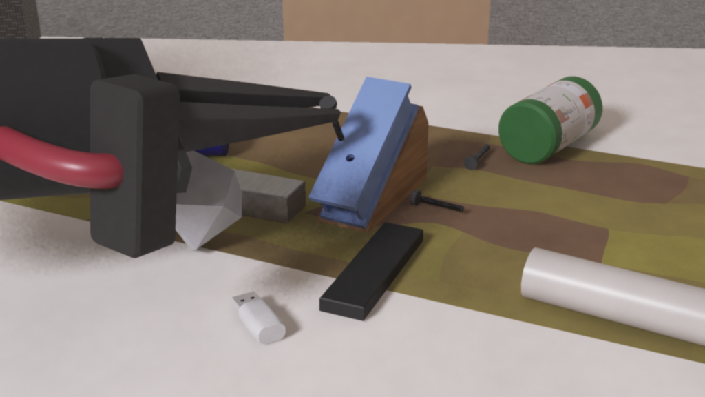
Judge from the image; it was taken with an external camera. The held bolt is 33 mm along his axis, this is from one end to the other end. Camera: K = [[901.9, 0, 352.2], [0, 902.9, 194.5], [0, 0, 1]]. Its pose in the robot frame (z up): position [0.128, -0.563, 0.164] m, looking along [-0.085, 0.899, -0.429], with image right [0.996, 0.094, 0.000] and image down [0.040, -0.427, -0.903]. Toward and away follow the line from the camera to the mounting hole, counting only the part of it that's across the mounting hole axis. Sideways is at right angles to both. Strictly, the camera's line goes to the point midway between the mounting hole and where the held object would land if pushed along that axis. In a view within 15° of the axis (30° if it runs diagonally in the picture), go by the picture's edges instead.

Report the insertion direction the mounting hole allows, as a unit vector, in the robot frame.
[0.22, 0.53, -0.82]
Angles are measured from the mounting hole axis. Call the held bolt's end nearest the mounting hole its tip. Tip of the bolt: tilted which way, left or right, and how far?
4° to the left
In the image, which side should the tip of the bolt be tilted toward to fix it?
Right
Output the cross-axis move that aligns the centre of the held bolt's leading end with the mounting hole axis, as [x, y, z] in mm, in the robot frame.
[4.9, -9.8, -5.1]
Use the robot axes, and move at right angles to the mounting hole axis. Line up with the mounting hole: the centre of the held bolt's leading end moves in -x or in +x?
+x
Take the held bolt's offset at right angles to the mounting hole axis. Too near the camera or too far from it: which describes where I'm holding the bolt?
Too far from it.
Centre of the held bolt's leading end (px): (341, 138)
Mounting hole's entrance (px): (350, 157)
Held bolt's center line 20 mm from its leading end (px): (333, 116)
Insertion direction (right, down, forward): [0.27, 0.52, 0.81]
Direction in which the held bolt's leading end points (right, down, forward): [0.22, 0.56, 0.80]
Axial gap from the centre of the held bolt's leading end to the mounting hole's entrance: 4.3 mm
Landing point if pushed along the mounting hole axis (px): (343, 142)
